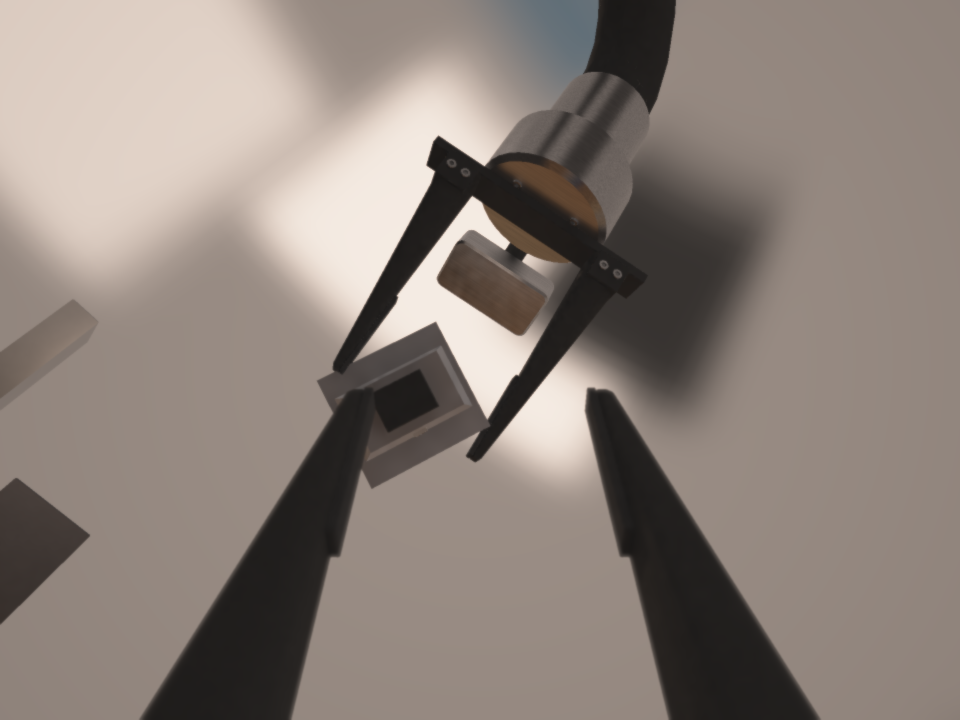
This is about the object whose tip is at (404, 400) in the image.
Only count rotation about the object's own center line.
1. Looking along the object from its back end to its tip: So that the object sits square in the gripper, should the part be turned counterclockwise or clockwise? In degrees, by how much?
clockwise, 29.5°

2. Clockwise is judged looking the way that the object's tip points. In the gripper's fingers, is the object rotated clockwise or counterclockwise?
counterclockwise

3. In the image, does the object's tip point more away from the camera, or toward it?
toward

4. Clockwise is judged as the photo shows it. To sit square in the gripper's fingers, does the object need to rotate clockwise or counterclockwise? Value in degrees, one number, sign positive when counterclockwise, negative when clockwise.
29.5
